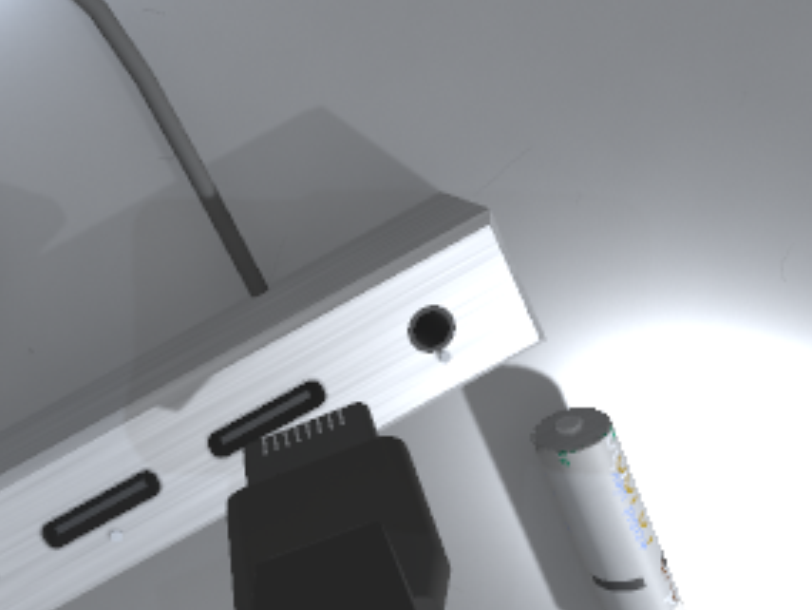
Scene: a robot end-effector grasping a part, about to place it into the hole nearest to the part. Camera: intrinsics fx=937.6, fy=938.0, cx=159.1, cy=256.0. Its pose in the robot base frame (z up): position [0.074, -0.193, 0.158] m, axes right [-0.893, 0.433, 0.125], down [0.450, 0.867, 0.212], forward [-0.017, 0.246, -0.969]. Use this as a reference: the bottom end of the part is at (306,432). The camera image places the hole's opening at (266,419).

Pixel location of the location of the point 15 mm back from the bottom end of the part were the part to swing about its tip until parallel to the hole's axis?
(337,477)
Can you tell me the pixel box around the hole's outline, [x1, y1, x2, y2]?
[208, 381, 324, 456]
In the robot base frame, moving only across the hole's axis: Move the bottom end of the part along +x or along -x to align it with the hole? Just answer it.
+x
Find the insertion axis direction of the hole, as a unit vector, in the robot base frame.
[0.00, 0.00, -1.00]
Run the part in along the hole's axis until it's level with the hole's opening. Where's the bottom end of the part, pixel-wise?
(288,407)
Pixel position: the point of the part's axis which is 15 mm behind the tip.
(321,502)
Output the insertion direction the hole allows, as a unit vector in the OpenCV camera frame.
[-0.12, -0.21, 0.97]
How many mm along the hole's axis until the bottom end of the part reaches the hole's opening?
10.3 mm
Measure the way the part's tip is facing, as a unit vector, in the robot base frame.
[-0.23, -0.18, -0.96]
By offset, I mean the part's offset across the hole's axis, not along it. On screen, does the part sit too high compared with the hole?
Yes
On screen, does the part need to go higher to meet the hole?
No
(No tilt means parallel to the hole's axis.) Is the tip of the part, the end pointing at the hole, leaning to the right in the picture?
Yes
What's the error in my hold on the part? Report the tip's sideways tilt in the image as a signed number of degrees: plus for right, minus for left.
7°
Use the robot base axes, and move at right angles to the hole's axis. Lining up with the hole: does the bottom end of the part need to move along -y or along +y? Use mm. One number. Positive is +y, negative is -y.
0.1
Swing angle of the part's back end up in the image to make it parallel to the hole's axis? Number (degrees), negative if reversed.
15
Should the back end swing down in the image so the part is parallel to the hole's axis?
no
